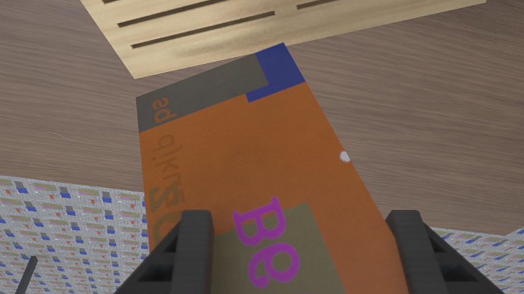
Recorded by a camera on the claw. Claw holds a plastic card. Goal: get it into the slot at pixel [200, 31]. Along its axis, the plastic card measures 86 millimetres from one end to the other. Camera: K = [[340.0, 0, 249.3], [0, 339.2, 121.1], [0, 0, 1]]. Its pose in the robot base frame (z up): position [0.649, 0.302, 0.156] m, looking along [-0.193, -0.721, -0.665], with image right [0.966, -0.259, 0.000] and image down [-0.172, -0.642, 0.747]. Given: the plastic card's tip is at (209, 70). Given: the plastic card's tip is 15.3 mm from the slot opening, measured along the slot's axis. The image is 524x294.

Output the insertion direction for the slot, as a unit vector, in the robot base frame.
[0.00, 0.00, -1.00]
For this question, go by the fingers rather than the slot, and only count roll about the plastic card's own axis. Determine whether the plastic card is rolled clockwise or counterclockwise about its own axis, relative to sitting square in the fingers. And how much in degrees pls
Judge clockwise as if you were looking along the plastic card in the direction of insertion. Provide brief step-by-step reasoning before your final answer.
Across its leading end, its midline runs from (140, 96) to (279, 44)
Square in the fingers, that would run from (133, 84) to (280, 57)
So it's rolled about 13° counterclockwise
=> Counterclockwise, 13 deg
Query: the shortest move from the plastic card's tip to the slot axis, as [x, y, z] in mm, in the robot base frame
[-2.6, 6.4, 0.0]
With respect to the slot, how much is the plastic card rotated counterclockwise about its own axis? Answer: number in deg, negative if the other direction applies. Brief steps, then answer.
Across its leading end, its midline runs from (140, 96) to (279, 44)
Matched to the slot, that would run from (140, 97) to (279, 42)
So it's rolled about 1° clockwise
=> -1
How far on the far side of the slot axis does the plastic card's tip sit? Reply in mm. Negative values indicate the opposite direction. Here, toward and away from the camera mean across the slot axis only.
4.6
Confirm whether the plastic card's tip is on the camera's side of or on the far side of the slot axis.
Far side
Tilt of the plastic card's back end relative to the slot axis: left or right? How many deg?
Right, 16 deg
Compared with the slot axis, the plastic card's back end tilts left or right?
Right
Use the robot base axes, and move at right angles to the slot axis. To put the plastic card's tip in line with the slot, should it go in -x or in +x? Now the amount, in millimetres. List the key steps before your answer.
Move right ≈ -5.2 mm, along [0.89, -0.46, 0.00]
Move away from the camera ≈ -4.6 mm, along [-0.46, -0.89, 0.00]
x: -5.2 × 0.89 + -4.6 × -0.46 = -2.5 mm
=> -x, 2.5 mm
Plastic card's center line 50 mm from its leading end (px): (248, 197)
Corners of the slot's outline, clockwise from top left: (132, 45), (272, 11), (273, 15), (134, 48)
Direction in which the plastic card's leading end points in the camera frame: [-0.27, -0.73, 0.62]
